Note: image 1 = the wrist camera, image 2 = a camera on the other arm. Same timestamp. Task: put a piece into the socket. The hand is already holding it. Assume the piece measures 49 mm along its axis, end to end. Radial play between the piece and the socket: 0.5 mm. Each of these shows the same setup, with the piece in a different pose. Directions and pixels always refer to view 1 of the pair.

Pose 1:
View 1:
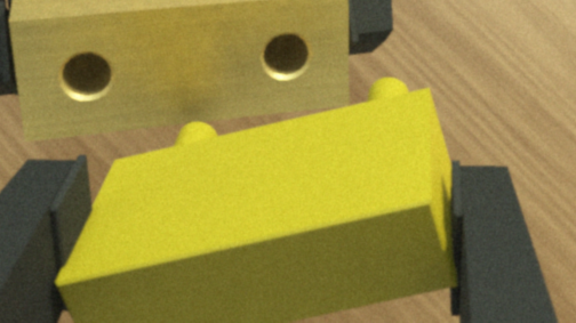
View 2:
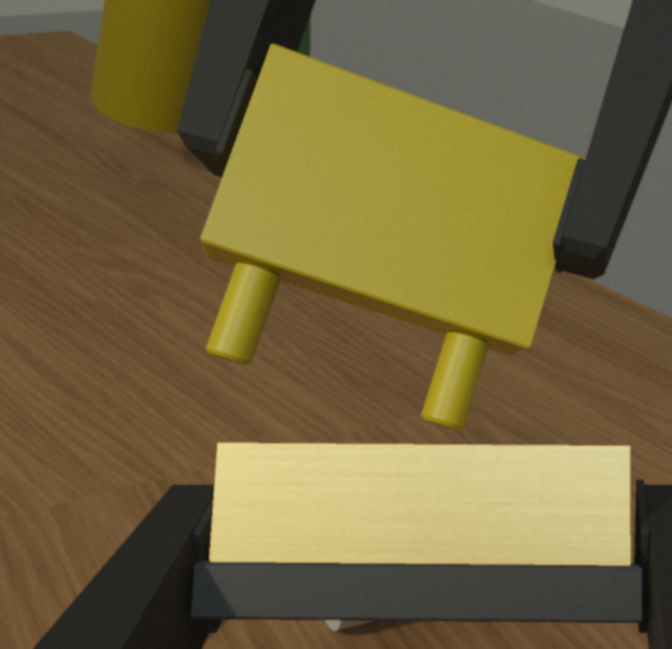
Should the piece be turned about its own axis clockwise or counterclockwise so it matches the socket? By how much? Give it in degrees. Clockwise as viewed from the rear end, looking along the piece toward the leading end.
Clockwise, 15 deg

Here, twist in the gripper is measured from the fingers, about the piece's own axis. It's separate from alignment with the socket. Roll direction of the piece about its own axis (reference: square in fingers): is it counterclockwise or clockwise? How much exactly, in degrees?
Counterclockwise, 15 deg

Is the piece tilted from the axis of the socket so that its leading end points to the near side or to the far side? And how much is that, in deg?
Far side, 3 deg

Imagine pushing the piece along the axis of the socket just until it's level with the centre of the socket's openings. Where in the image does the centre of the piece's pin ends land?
(284, 91)

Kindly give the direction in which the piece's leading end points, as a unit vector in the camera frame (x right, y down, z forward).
[-0.01, -0.38, 0.93]

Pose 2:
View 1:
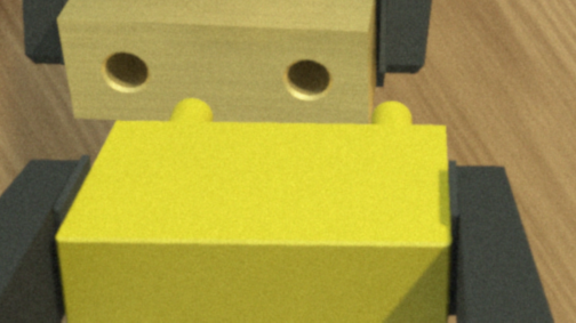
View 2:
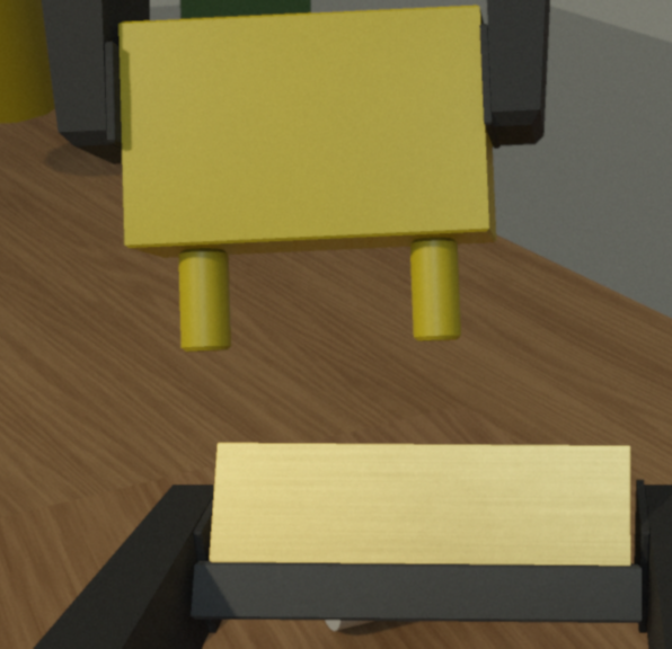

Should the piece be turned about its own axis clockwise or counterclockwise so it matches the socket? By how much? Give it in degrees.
0 deg

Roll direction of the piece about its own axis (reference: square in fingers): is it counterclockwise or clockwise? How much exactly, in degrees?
0 deg

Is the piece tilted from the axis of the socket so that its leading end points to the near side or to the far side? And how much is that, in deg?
Far side, 9 deg

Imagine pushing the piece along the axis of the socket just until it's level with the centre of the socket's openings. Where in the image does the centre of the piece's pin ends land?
(305, 66)

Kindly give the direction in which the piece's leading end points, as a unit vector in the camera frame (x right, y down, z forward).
[-0.01, -0.38, 0.93]

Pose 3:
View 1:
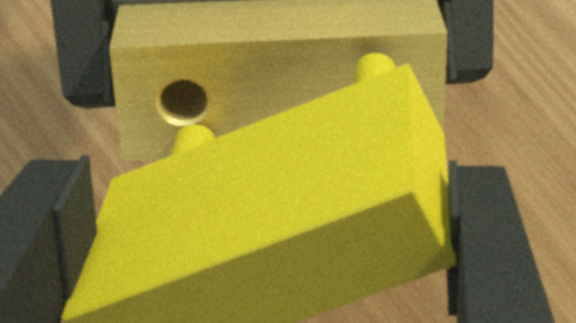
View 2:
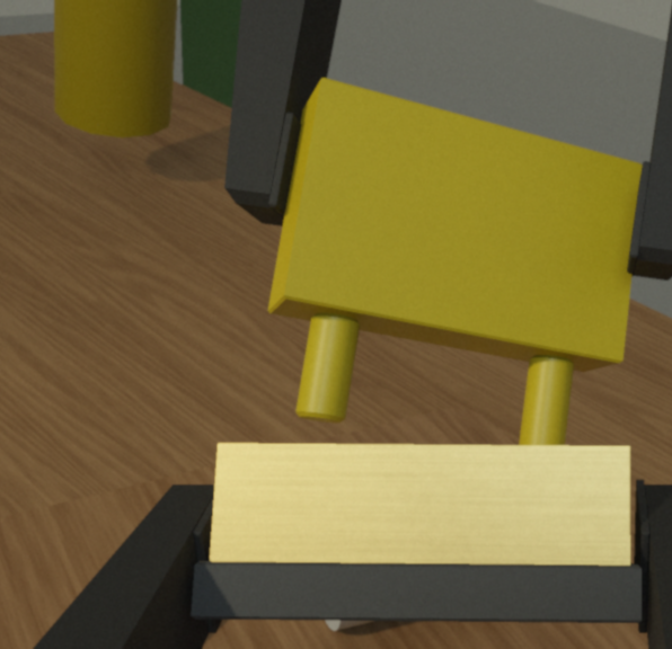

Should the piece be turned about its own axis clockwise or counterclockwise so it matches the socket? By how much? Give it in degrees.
Clockwise, 25 deg

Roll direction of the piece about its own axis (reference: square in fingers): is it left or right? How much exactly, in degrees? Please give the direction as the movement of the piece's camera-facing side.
Left, 24 deg

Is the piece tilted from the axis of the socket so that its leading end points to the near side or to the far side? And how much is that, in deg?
0 deg

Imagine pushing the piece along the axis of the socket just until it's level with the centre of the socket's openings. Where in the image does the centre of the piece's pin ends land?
(284, 98)

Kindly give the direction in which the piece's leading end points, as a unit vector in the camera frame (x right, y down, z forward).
[-0.04, -0.44, 0.90]

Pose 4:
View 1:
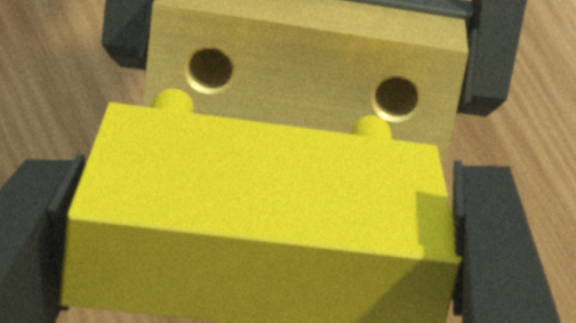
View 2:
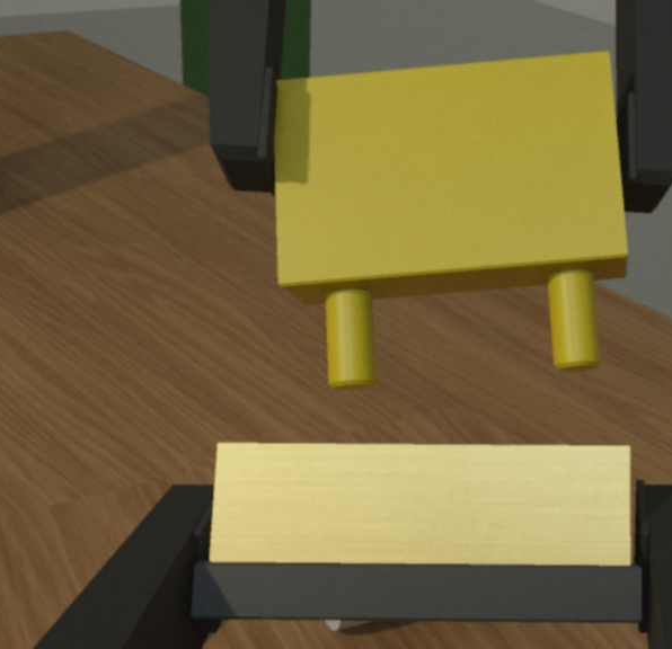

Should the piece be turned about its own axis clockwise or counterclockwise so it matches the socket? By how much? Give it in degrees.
Counterclockwise, 2 deg

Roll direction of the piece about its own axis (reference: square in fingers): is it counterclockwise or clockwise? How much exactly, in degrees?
Clockwise, 10 deg

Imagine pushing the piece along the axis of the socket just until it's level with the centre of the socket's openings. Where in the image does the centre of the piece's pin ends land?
(280, 91)

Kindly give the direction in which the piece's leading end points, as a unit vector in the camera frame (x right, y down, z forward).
[-0.10, -0.36, 0.93]

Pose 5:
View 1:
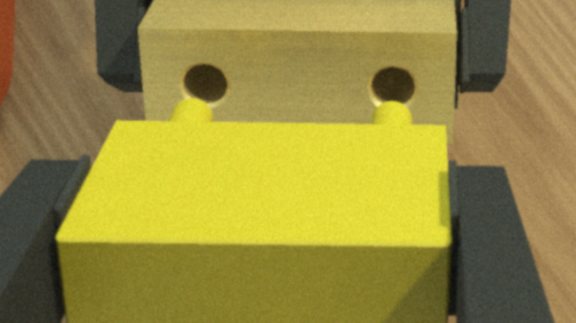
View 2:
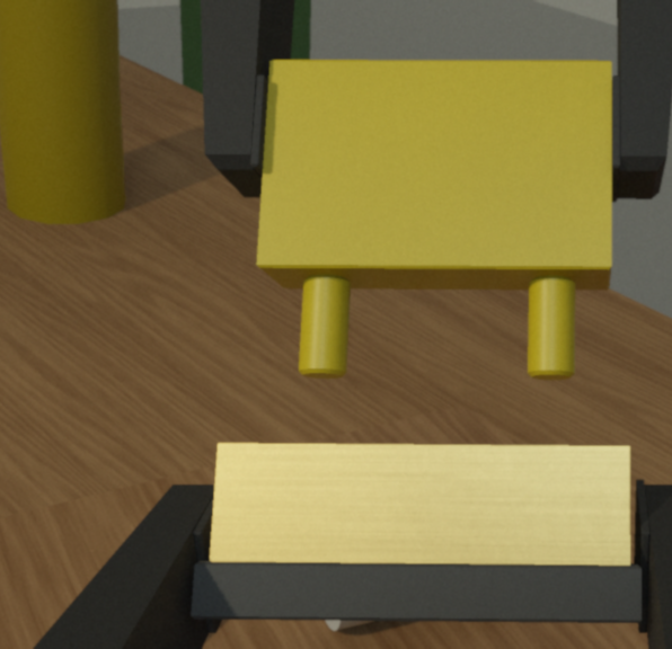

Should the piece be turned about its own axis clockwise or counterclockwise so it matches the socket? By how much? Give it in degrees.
0 deg

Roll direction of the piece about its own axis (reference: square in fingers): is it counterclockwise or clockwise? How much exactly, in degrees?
0 deg

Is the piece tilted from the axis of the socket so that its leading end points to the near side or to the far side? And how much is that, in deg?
0 deg

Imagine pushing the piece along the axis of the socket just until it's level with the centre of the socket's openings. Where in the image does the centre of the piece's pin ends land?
(299, 87)

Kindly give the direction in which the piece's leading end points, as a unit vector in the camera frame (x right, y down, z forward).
[-0.01, -0.38, 0.93]
